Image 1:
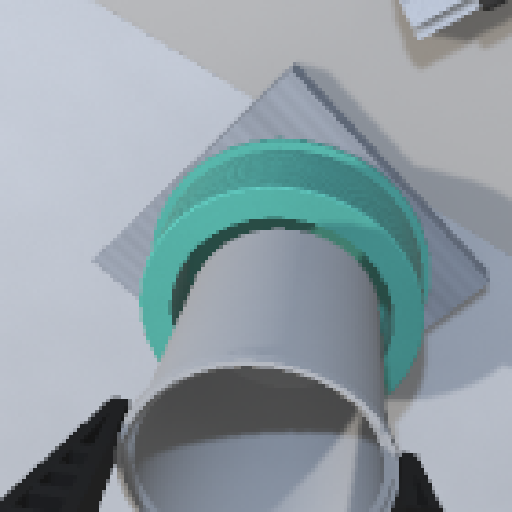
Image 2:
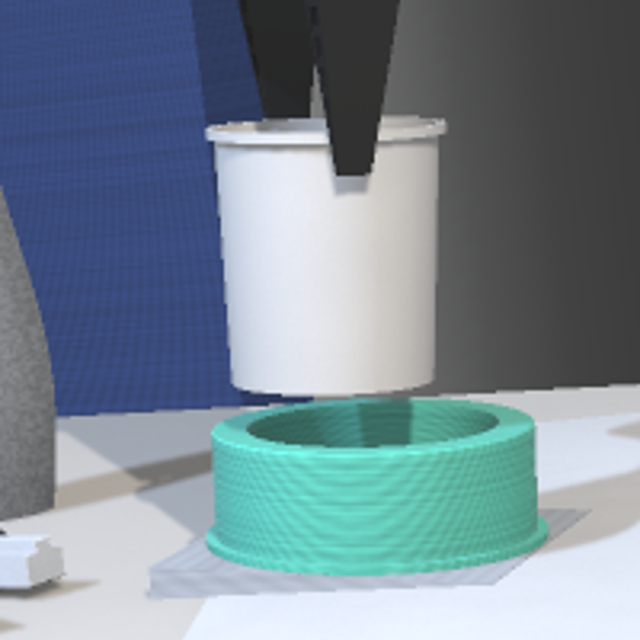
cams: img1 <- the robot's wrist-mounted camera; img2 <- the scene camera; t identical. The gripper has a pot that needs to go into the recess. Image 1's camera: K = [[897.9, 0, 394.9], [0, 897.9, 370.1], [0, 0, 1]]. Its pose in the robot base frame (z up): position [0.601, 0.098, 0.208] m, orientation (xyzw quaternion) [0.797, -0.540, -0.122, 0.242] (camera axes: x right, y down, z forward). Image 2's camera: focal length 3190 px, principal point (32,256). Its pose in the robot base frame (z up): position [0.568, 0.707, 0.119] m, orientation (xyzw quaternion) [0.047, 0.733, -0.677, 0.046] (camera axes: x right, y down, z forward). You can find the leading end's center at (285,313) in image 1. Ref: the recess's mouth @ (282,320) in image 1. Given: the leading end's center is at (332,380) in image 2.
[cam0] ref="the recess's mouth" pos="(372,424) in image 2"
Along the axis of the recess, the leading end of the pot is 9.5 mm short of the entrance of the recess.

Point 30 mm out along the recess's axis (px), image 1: (267,398)
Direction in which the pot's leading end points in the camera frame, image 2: [0.04, 0.99, 0.10]

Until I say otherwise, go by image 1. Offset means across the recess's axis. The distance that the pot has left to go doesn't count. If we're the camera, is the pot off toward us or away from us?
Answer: toward us

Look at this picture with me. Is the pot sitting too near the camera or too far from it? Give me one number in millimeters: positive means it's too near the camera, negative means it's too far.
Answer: +8 mm

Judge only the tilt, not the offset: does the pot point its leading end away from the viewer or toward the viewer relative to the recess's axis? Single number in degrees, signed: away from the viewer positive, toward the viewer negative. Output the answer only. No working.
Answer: -1
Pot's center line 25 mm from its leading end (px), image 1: (274,383)
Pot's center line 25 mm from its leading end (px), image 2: (329,256)

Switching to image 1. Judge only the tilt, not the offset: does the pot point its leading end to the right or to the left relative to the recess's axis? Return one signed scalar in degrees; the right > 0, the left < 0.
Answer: -1
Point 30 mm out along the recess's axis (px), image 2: (366,276)
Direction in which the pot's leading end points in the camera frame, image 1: [-0.01, -0.58, 0.81]
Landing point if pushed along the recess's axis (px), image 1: (290,291)
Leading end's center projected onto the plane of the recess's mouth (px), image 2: (334,427)
